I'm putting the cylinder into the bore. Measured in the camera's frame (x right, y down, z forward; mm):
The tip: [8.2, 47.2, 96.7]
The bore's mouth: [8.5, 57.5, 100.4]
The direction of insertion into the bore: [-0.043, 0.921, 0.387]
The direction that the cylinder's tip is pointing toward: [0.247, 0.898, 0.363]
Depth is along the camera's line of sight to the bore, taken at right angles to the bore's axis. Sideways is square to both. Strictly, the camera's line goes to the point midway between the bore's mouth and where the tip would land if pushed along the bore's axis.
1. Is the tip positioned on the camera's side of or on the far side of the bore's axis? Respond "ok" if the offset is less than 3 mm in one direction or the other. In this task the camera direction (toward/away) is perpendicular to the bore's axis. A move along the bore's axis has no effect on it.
ok
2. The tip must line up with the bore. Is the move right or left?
right
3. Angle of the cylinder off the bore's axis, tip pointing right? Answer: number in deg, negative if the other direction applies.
16.6
